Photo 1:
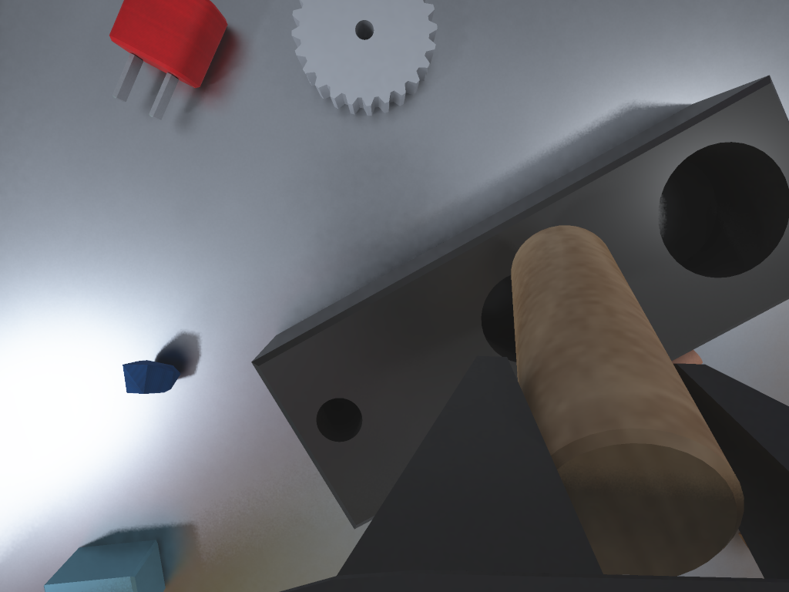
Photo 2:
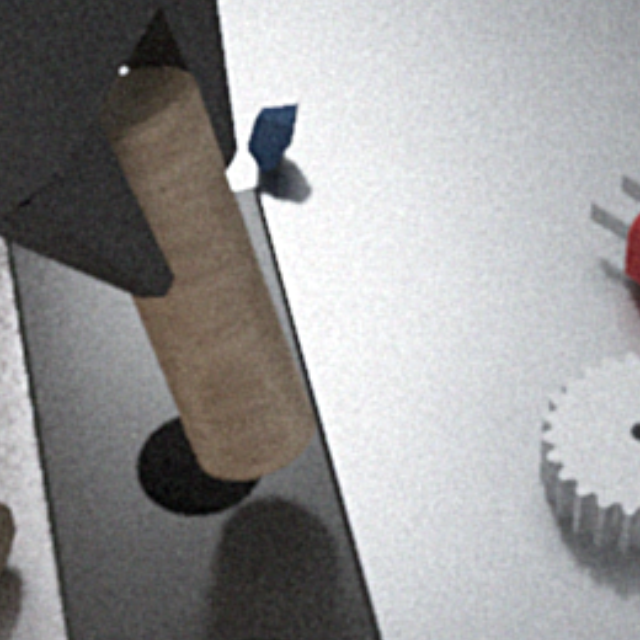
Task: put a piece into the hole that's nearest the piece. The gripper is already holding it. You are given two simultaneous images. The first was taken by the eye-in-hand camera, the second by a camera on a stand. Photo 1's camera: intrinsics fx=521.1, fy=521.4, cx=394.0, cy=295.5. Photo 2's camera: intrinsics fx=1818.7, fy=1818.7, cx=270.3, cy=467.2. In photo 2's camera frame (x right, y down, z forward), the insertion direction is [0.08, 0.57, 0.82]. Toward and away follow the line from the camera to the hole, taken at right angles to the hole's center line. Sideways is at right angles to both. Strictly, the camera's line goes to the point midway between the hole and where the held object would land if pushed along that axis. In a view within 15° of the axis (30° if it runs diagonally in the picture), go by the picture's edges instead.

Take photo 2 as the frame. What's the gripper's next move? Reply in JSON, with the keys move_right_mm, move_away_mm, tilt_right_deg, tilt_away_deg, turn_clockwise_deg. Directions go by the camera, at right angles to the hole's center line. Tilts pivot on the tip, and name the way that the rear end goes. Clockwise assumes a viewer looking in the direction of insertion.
{"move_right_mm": -12.7, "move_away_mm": 9.9, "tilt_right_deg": 10, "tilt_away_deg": -18, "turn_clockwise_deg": 0}
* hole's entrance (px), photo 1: (527, 317)
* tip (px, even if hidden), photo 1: (560, 270)
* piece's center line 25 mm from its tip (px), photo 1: (573, 313)
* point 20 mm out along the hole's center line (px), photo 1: (549, 331)
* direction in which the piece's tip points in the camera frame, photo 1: [0.18, -0.42, 0.89]
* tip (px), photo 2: (257, 442)
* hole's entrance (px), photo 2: (200, 463)
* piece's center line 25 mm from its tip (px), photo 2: (221, 346)
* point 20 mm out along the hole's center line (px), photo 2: (189, 407)
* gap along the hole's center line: 0.0174 m
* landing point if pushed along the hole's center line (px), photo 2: (264, 490)
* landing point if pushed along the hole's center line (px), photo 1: (540, 265)
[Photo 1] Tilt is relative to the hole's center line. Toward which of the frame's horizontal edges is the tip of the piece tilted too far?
Toward the top edge
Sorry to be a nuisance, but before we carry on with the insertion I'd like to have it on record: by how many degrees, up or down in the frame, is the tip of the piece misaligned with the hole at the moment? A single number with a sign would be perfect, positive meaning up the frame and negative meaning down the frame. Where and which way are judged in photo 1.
+20°
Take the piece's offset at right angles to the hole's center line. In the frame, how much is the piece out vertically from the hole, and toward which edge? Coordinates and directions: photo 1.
15.7 mm, toward the top edge
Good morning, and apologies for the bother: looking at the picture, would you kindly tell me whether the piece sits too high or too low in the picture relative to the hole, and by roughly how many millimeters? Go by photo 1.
Too high, by 15.7 mm
